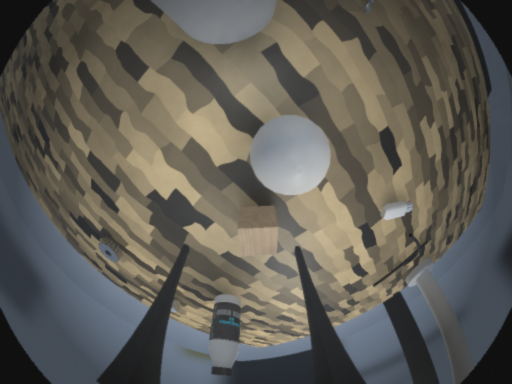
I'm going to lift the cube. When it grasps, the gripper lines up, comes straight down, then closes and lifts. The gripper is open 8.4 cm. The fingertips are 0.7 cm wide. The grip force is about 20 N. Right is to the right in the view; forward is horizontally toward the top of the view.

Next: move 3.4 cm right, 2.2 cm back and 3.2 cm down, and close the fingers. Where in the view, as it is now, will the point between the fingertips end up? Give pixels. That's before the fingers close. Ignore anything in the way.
(278, 241)

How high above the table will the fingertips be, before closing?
2.2 cm

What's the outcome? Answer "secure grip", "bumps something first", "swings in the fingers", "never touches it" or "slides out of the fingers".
secure grip
